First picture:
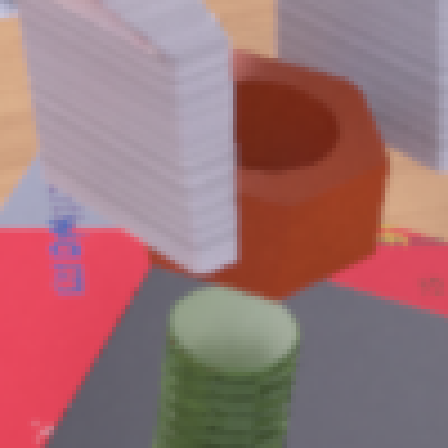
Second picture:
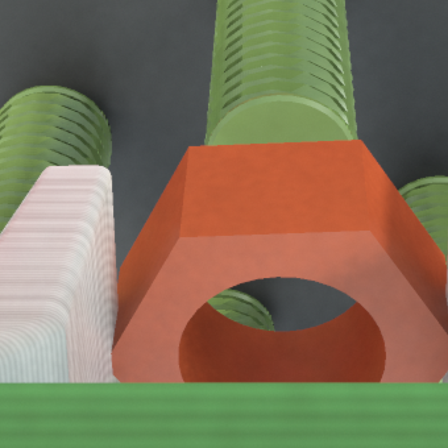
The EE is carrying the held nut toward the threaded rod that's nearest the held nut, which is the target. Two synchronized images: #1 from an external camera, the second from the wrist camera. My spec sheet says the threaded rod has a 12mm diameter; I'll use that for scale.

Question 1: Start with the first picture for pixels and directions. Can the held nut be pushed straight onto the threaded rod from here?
Yes. It's lined up and straight, so push it straight on.
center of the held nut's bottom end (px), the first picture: [249, 220]
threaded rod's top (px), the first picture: [234, 326]
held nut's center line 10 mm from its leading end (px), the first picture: [261, 126]
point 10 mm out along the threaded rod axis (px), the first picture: [245, 236]
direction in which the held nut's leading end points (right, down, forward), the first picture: [-0.04, 0.83, 0.56]
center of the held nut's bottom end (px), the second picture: [281, 259]
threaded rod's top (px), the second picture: [281, 162]
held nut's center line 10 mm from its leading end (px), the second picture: [281, 357]
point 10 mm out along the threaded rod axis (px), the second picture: [281, 241]
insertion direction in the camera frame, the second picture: [0.01, -0.53, 0.85]
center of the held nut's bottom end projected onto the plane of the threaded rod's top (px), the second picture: [281, 164]
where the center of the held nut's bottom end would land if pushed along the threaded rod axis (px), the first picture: [235, 326]
